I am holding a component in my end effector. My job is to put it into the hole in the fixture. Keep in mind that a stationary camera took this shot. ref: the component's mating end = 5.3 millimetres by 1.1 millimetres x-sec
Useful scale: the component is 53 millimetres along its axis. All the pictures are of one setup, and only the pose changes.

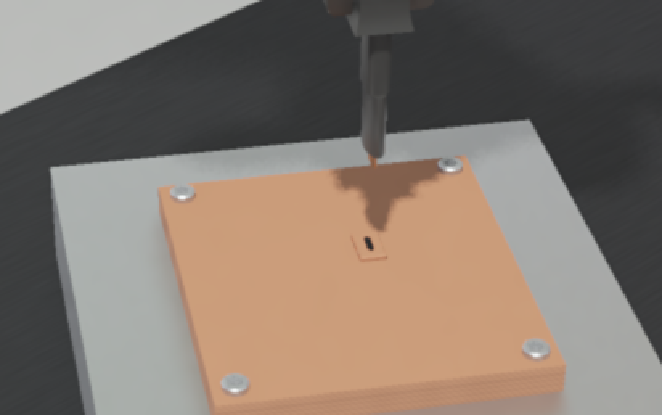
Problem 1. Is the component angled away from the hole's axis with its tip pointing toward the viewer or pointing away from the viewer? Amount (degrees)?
0°
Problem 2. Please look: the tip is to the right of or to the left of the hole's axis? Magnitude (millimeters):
0.0 mm
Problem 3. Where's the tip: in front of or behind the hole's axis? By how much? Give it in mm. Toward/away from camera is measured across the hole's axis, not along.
0.0 mm
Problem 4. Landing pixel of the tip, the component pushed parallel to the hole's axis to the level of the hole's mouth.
(369, 243)
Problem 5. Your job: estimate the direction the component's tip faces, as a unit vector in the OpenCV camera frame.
[0.00, 0.82, 0.58]
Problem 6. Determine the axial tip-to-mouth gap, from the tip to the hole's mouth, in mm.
23.7

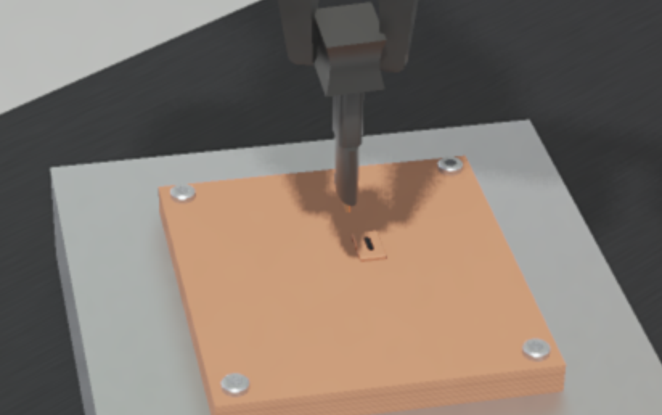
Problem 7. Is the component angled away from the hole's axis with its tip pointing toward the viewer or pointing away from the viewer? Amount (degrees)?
6° away
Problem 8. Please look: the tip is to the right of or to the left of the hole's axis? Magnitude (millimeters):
5.8 mm left
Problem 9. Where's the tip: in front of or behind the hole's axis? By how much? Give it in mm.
6.9 mm in front
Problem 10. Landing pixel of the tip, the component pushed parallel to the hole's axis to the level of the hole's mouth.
(344, 259)
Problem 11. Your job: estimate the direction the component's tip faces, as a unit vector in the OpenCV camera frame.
[0.02, 0.75, 0.66]
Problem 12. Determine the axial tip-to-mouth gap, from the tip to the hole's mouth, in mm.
15.7

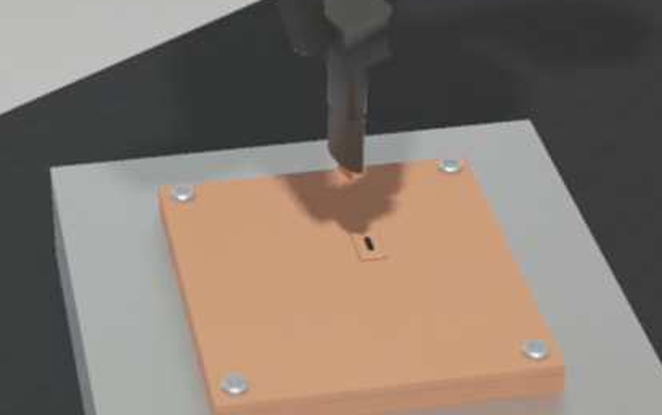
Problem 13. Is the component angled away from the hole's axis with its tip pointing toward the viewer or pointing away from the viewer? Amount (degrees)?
11° away
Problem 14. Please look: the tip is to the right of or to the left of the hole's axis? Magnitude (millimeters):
6.4 mm left
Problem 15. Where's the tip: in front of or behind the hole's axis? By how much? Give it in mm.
1.1 mm in front
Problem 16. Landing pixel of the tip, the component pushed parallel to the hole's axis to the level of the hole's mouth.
(342, 245)
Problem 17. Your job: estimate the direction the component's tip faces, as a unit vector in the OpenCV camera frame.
[0.01, 0.69, 0.72]
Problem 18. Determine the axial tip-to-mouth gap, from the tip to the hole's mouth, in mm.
21.1

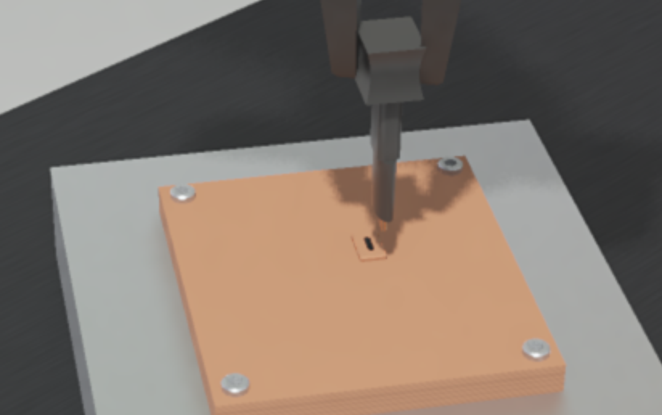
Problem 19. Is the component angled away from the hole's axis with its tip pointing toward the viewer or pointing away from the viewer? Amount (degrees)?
0°
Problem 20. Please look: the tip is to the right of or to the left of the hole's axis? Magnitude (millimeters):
3.0 mm right
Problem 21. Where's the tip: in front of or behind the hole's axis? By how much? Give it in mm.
2.4 mm in front
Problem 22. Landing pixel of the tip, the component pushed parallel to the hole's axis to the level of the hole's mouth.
(380, 249)
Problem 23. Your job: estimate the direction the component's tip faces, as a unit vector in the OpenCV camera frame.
[0.00, 0.82, 0.58]
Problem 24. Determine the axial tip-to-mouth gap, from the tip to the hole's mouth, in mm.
7.3

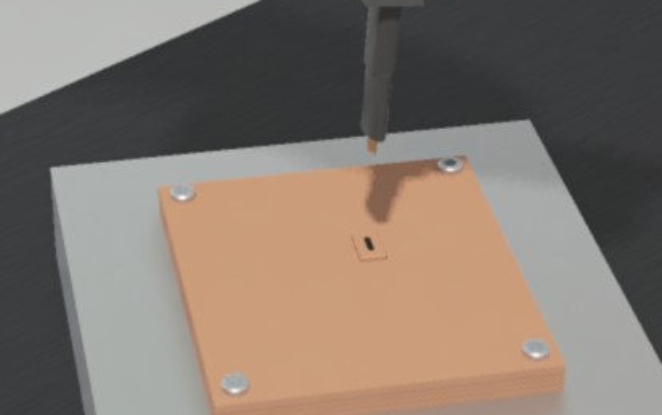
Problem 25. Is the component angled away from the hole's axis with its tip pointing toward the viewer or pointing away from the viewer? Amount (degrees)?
9° toward
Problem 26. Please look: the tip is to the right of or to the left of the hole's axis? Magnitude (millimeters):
0.3 mm left
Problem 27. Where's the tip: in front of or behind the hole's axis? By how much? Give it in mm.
1.1 mm behind
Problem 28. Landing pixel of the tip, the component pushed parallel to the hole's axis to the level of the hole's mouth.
(368, 240)
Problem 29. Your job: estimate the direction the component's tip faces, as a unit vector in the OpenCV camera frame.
[-0.06, 0.90, 0.44]
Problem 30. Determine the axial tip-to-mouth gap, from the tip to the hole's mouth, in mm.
26.1

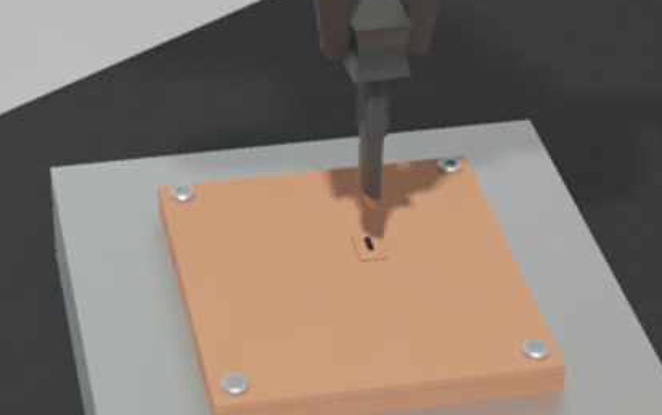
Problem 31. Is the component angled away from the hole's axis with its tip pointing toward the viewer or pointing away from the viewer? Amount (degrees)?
0°
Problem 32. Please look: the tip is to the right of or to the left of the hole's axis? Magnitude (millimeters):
0.3 mm left
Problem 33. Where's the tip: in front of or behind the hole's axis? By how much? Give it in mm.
1.4 mm behind
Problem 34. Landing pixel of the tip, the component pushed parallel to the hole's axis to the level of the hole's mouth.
(368, 240)
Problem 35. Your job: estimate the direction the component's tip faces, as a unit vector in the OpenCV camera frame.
[0.00, 0.82, 0.58]
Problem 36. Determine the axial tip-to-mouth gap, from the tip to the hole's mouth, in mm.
11.0

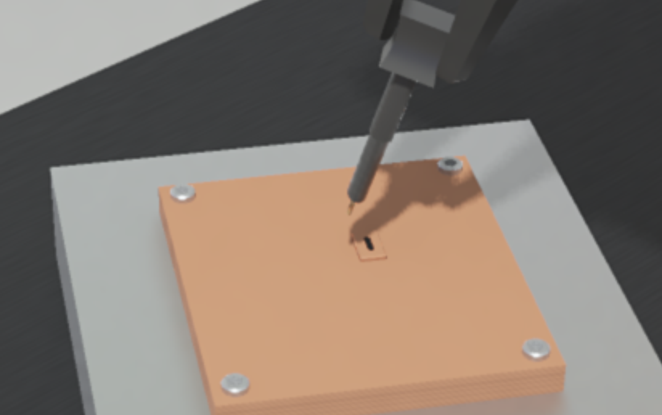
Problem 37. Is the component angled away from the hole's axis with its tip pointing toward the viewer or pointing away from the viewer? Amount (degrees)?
11° toward
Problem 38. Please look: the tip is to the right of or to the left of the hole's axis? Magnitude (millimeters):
5.1 mm left
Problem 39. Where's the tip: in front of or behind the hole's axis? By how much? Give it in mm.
1.8 mm in front
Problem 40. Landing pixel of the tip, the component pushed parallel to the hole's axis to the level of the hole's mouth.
(348, 247)
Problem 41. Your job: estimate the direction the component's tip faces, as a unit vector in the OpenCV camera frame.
[-0.33, 0.85, 0.41]
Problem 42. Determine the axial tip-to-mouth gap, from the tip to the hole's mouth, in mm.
10.7

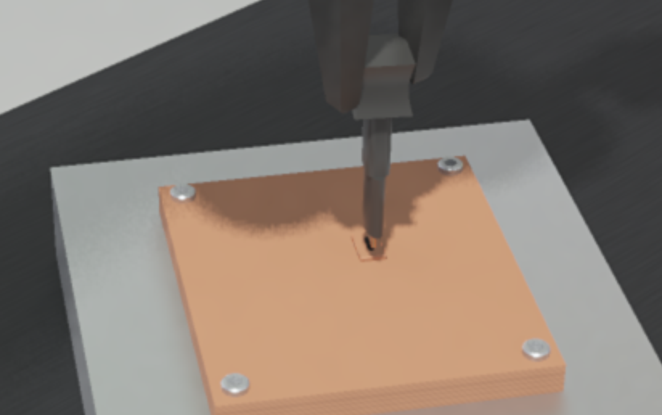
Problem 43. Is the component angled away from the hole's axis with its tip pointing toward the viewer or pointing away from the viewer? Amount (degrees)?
2° toward
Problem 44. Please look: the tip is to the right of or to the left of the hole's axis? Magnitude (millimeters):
0.8 mm right
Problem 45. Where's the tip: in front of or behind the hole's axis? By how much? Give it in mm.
3.6 mm in front
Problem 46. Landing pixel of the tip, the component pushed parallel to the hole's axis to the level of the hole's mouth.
(371, 252)
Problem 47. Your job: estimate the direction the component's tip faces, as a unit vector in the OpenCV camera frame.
[0.00, 0.83, 0.55]
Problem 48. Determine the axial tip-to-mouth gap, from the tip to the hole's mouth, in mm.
3.0
